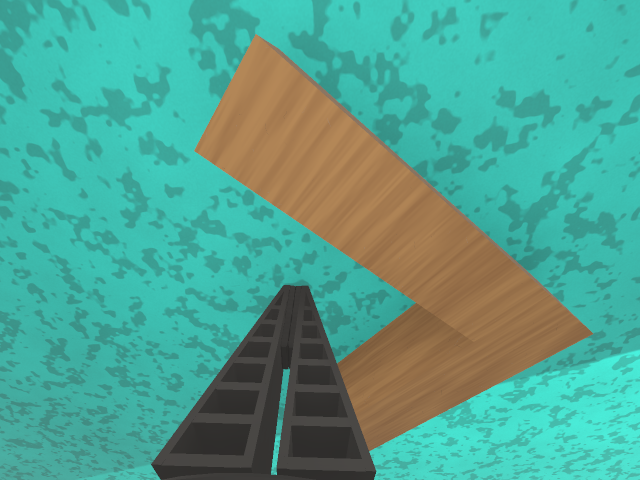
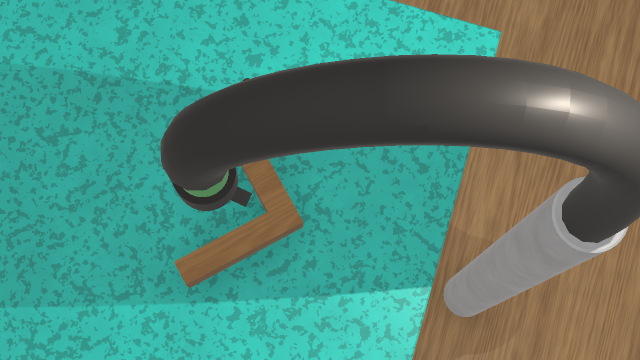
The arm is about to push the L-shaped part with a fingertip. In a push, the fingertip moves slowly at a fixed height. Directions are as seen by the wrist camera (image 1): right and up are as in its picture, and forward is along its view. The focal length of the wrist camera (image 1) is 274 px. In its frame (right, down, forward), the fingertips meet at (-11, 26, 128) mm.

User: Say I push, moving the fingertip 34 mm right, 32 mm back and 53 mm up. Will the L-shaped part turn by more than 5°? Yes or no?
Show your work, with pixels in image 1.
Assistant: The push goes from (296, 296) to (385, 163).
In image 1, it goes mostly up.
The center of mass is at (396, 317). Projected to the push's height, it's at (391, 301).
The push's line passes left of the center of mass.
Pushing up, left of the center of mass, turns it clockwise.
Answer: Yes

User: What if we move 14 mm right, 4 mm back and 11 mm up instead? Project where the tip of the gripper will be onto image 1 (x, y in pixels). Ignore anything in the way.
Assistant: (326, 273)
